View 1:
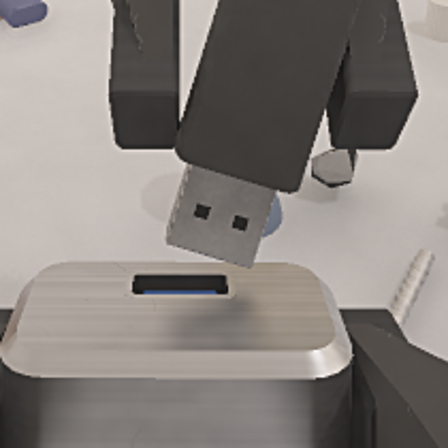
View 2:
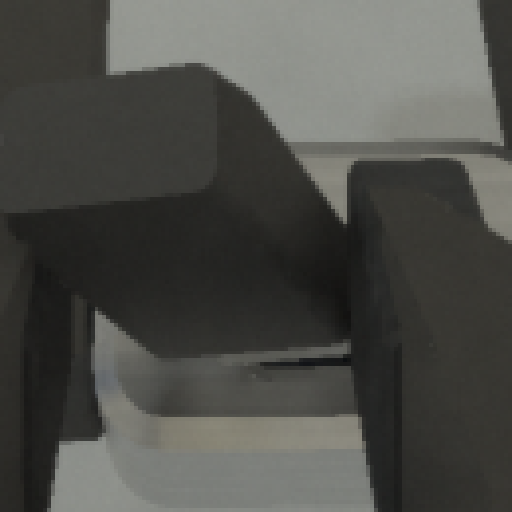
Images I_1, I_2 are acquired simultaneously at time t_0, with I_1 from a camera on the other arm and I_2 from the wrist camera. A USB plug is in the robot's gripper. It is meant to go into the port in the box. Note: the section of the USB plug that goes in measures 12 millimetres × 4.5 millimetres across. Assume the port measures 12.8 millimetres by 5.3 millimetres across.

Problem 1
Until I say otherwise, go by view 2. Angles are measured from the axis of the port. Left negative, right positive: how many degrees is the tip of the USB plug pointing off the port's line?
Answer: 17°

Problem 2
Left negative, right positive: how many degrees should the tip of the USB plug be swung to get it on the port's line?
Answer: -17°

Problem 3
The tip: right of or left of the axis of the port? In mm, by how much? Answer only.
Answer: left, 3.7 mm

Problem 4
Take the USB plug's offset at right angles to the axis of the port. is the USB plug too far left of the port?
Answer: yes

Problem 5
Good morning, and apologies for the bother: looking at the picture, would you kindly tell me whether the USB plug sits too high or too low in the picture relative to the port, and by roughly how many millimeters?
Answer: Too low, by 0.9 mm

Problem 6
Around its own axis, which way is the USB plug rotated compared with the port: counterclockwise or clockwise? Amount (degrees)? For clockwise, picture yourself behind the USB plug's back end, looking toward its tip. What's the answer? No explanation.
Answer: 0°

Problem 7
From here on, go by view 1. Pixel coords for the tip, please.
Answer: [207, 249]

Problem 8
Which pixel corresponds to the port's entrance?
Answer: [180, 284]

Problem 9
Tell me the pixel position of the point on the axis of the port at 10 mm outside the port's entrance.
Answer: [180, 212]

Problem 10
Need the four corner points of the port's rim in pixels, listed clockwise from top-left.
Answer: [133, 274], [226, 274], [228, 295], [131, 294]

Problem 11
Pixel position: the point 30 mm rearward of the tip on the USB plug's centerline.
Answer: [274, 39]

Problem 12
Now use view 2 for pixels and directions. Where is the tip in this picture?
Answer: [289, 330]

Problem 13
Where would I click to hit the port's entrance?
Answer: [330, 332]

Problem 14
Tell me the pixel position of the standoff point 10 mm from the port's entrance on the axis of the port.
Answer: [337, 298]

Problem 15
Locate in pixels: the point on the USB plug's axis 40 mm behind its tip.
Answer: [134, 168]

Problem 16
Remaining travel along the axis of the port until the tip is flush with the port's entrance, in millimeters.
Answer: 4.4 mm

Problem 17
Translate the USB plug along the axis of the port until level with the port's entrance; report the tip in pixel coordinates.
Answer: [287, 344]

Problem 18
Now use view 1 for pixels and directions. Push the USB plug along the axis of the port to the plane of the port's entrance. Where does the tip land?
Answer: [207, 281]
